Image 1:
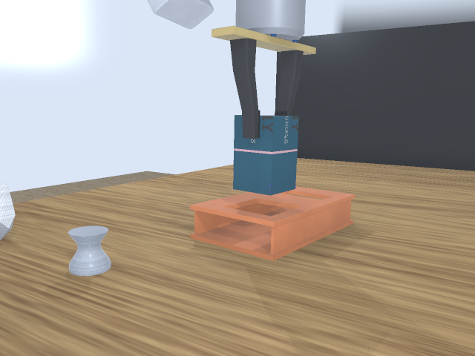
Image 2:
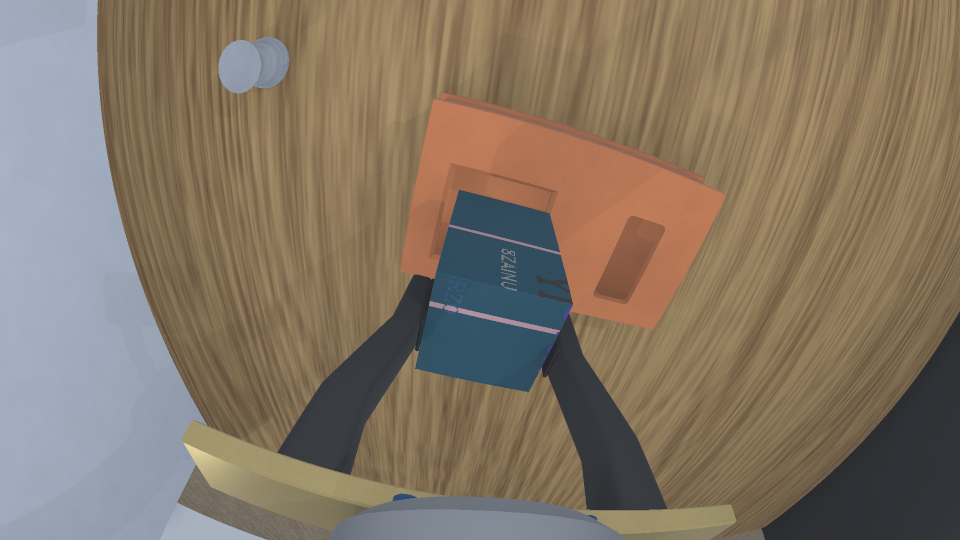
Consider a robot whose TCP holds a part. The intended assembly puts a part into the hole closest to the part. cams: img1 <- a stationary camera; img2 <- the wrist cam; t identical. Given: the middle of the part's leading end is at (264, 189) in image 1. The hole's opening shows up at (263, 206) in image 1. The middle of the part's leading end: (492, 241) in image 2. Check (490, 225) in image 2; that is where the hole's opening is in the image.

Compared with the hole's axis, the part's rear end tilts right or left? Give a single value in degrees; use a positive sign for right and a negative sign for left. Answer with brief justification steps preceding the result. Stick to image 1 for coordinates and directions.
Tip at (264, 189)
50 mm back along its center line: (266, 135)
If it were straight, that would be at (266, 135)
The difference has a component of 0.3 px right
At about 1.09 px/mm, that's 0.3 / 1.09 = 0.3 mm
Its rear end leans asin(0.3 / 50) = 0° that way
Final answer: 0
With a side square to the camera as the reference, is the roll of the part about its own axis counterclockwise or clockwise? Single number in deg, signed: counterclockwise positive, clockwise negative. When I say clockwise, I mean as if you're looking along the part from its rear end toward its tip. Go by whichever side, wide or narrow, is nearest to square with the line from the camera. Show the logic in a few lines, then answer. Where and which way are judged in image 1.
Across its tip, its midline runs from (246, 186) to (283, 192)
Square to the camera, that would run from (242, 188) to (287, 189)
So it's rolled about 35° clockwise
Final answer: -35
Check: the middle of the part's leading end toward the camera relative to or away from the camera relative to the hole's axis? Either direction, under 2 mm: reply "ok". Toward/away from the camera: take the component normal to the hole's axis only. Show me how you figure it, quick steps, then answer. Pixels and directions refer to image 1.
Image 1: tip at (264, 189), hole at (263, 206)
Image 2: tip at (492, 241), hole at (490, 225)
Let g be the gap along the axis, d the offset away from image 1's camera, and s the offset to the right in image 1
s ≈ 0.8 mm
In image 1 it looks 16.2 mm out along the axis: 0.98 g + 0.22 d = 16.2
In image 2 it looks 1.3 mm across the axis (right is positive): 0.93 d + 0.38 s = 1.3
Solving: g = 16.3 mm, d = 1.1 mm
Final answer: ok
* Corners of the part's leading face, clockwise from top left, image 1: (233, 189), (259, 183), (295, 189), (270, 195)
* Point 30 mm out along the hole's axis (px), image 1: (264, 174)
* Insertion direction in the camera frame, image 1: [-0.01, 0.98, 0.18]
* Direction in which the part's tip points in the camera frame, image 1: [-0.02, 0.98, 0.19]
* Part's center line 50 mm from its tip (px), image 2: (489, 306)
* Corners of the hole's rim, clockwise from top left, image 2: (453, 167), (553, 194), (523, 277), (433, 255)
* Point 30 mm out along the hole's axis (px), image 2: (489, 254)
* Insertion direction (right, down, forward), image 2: [0.04, -0.52, 0.85]
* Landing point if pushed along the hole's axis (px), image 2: (493, 226)
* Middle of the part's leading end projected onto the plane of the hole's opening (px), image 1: (264, 206)
